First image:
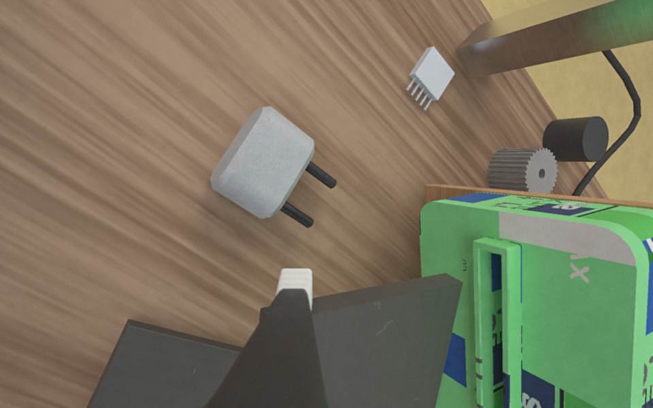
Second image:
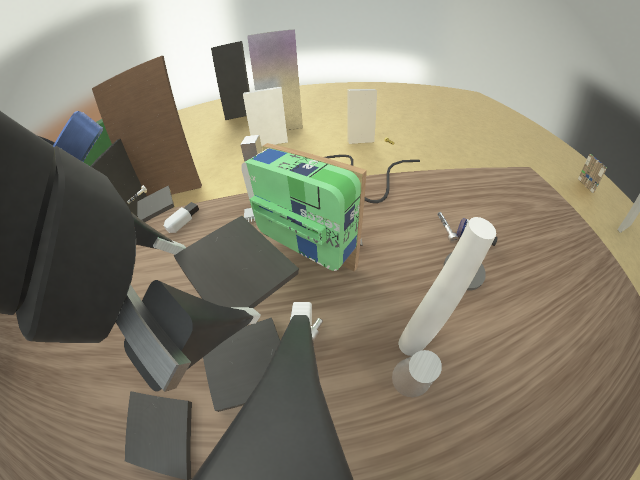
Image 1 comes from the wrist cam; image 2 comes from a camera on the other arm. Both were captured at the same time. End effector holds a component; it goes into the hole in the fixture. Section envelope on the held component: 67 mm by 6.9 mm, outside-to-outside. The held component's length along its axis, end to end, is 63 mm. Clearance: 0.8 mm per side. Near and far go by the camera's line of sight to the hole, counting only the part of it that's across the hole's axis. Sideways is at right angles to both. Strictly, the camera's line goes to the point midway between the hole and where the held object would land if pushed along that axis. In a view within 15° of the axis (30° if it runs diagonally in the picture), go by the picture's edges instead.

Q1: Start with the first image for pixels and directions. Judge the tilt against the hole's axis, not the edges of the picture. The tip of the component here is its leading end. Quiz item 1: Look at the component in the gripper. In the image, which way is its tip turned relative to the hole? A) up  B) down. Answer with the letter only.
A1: B

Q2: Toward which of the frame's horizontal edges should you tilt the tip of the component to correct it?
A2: Toward the top edge

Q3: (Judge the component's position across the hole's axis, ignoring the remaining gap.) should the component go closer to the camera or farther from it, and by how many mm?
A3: closer to the camera, 5.6 mm

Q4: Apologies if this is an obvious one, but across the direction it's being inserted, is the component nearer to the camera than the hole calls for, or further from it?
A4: further

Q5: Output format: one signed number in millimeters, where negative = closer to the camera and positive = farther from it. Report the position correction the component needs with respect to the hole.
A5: -5.6

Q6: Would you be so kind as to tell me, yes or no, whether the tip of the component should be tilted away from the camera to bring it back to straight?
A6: No

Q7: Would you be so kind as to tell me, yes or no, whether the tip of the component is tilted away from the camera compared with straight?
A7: Yes

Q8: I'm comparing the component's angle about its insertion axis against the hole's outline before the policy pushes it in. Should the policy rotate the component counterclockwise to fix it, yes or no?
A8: Yes.
